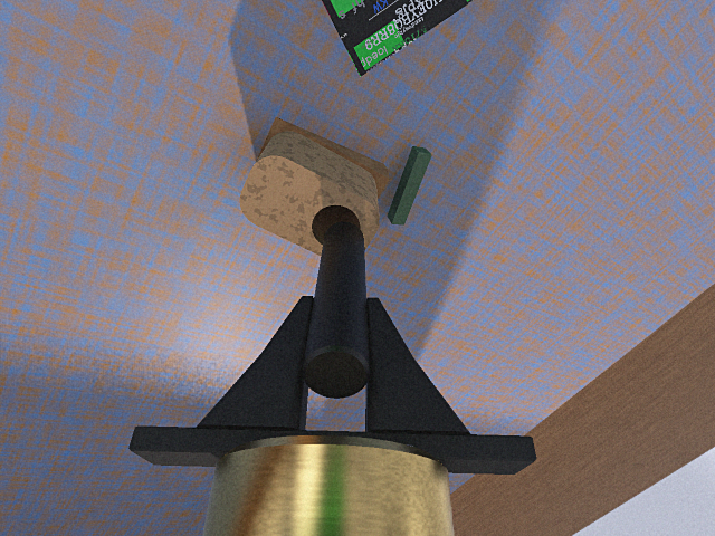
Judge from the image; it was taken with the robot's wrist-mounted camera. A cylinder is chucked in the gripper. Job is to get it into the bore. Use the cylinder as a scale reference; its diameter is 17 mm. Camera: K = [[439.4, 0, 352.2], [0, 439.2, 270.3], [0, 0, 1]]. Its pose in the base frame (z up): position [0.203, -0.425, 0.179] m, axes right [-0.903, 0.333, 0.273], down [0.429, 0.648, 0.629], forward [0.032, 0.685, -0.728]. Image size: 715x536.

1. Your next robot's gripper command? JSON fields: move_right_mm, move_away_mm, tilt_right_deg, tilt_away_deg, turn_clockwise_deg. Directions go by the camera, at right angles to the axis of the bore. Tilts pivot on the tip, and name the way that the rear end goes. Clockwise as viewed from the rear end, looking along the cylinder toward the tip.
{"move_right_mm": -3.8, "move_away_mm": -4.9, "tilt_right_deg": 0, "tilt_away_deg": 4, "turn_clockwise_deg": 0}
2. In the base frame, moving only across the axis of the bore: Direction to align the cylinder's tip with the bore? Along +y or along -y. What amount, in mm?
5.9 mm -y
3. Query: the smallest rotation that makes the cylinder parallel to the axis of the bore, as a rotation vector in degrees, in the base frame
[-4, 2, 1]
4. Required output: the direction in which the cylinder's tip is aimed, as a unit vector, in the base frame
[-0.17, 0.32, -0.93]
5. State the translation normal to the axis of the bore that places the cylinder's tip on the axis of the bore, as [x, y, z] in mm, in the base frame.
[1.0, -5.9, -1.8]
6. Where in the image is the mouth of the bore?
x=336, y=227
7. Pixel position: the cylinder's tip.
x=344, y=239
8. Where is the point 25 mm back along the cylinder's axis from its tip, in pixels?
x=342, y=265
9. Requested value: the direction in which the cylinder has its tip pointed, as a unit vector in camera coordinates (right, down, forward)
[0.01, -0.45, 0.89]
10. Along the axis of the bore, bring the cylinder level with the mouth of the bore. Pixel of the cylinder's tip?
x=344, y=238
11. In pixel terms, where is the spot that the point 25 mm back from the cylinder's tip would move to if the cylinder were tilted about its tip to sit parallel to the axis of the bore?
x=342, y=270
